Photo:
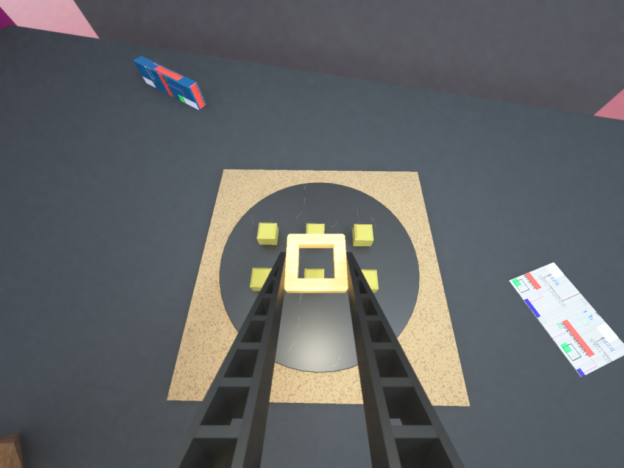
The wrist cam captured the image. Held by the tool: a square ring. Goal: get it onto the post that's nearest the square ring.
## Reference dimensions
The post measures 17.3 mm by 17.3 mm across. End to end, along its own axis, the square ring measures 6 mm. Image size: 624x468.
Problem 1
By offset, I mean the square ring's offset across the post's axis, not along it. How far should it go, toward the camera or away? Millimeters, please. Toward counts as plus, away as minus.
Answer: -2 mm

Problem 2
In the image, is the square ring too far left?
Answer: No

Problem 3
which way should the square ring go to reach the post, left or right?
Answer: left
